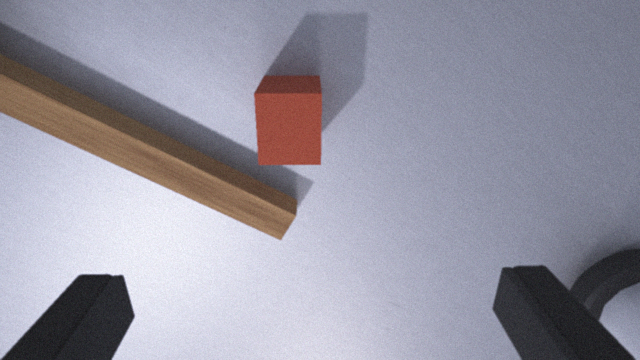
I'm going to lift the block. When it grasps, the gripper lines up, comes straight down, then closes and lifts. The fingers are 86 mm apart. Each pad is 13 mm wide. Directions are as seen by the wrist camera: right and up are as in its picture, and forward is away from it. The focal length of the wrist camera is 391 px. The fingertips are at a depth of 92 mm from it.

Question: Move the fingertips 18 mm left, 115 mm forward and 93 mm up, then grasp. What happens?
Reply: The fingers miss it, and close on air.
